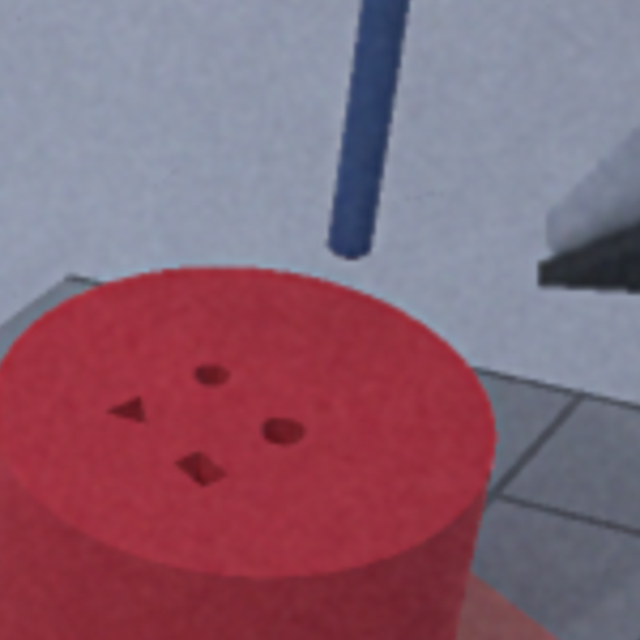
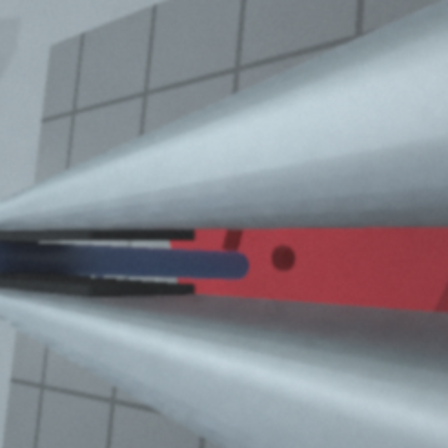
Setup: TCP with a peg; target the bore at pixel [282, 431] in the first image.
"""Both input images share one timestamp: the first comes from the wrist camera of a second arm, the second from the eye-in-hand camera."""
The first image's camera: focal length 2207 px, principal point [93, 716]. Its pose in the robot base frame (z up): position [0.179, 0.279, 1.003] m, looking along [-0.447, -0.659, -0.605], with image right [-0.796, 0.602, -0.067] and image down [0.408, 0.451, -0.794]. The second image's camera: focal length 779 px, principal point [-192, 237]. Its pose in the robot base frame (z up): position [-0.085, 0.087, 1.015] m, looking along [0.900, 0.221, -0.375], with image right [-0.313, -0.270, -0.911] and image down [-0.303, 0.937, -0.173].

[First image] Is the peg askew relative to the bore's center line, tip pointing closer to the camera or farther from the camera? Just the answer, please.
Closer
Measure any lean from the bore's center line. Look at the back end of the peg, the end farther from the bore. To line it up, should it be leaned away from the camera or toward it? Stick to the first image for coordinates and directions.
Toward it
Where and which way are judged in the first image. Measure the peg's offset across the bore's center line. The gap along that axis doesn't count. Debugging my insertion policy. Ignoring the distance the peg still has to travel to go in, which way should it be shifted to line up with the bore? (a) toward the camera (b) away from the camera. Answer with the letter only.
a
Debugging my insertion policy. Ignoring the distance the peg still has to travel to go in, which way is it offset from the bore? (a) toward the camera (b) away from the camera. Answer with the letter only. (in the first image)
b
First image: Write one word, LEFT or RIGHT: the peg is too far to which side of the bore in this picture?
RIGHT
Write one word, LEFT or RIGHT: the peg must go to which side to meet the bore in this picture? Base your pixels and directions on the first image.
LEFT
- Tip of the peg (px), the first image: [348, 250]
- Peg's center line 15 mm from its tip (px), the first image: [366, 131]
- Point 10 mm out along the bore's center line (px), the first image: [291, 364]
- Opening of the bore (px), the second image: [283, 258]
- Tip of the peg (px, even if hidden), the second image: [238, 265]
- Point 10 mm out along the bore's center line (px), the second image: [245, 258]
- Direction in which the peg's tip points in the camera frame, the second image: [0.91, 0.04, 0.41]
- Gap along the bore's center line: 21.7 mm
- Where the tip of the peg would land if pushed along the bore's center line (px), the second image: [323, 265]
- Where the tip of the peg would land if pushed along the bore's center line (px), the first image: [327, 400]
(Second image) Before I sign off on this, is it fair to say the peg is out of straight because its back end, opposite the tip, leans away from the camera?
No
